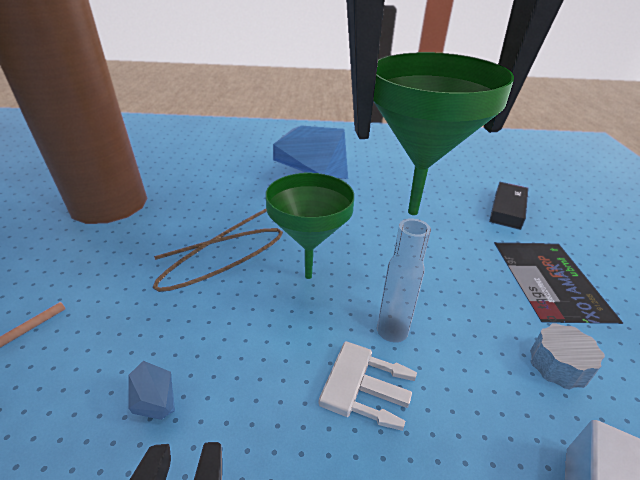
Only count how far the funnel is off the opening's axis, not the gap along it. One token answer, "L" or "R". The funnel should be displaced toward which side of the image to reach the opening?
R

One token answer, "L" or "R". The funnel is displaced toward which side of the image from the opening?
L

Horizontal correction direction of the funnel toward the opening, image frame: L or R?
R

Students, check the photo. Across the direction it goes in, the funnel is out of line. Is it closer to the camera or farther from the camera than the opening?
Farther

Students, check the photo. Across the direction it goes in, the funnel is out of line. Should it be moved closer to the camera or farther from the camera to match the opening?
Closer

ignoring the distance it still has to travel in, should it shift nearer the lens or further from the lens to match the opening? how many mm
nearer the lens, 5 mm

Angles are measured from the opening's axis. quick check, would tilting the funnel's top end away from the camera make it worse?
no
